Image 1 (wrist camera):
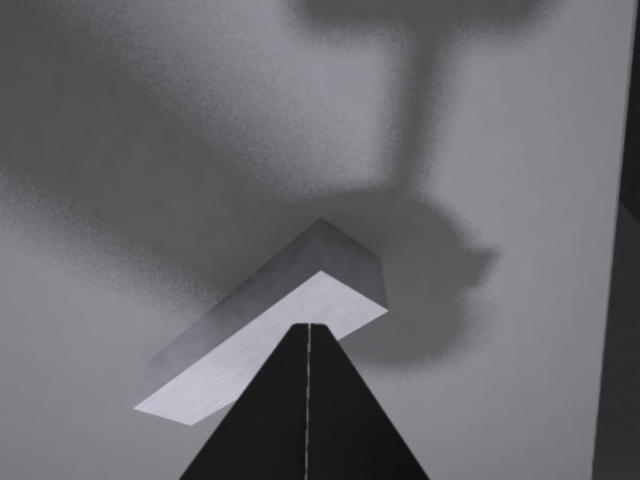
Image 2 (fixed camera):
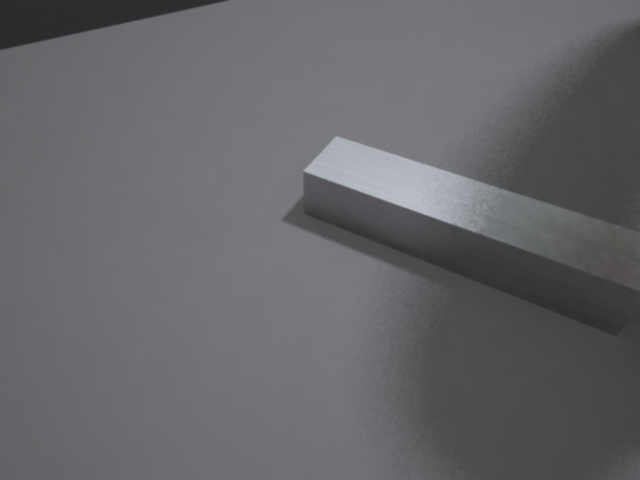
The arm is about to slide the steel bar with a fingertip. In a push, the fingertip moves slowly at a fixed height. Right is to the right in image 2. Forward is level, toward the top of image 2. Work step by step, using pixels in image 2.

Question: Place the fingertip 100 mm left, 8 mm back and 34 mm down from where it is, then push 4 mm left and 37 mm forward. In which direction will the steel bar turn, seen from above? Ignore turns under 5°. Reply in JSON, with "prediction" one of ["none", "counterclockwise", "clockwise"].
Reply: Center of mass: [459, 224]
Path: [427, 255] to [405, 199]
Looking along the push, its line passes 24 mm left of the center of mass.
Pushing on the left turns it clockwise.
Answer: {"prediction": "clockwise"}
